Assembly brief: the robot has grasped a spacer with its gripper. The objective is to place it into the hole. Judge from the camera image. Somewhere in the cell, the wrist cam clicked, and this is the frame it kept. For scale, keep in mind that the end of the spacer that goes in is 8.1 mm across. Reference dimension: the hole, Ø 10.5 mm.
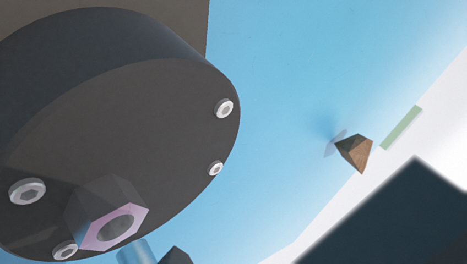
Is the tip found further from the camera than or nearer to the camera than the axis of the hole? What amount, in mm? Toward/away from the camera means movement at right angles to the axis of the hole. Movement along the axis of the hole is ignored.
1.8 mm nearer
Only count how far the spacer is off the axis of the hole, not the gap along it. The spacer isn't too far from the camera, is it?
No, it isn't.
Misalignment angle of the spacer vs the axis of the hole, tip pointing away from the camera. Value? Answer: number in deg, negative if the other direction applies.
-3.5
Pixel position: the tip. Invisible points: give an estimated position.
[131, 248]
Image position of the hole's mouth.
[116, 228]
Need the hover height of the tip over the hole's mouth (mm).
8.5
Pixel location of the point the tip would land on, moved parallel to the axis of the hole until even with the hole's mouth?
[116, 223]
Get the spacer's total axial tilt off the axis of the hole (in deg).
5.1
